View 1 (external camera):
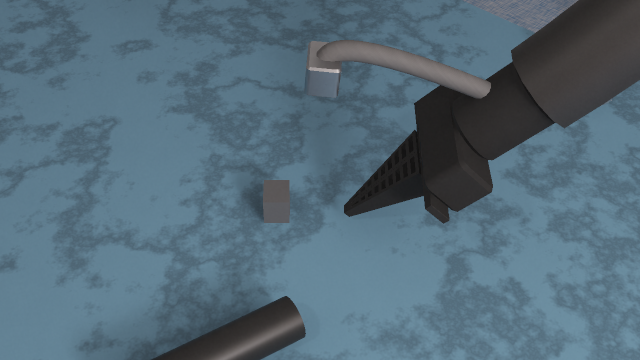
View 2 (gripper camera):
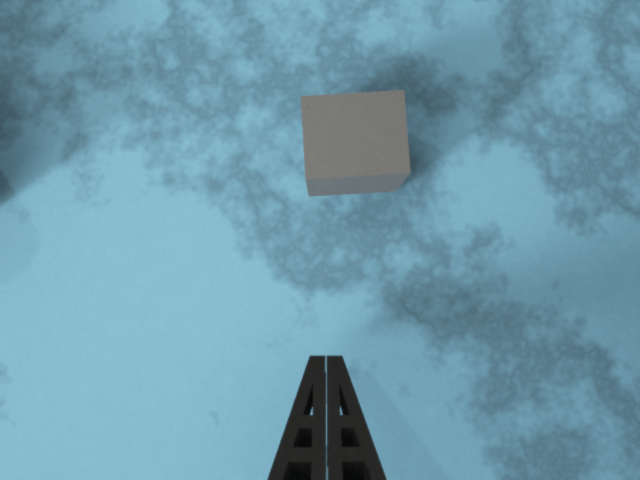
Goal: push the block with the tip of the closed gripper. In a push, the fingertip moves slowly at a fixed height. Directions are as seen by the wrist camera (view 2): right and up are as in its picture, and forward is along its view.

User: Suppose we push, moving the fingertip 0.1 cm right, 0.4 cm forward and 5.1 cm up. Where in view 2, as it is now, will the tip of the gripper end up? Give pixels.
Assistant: (329, 173)

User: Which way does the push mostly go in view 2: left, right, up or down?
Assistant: up

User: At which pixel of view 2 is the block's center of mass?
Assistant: (352, 147)

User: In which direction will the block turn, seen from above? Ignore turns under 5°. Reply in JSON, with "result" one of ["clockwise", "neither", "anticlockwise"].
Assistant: {"result": "clockwise"}

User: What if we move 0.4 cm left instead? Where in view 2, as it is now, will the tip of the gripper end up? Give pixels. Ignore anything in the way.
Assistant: (310, 362)
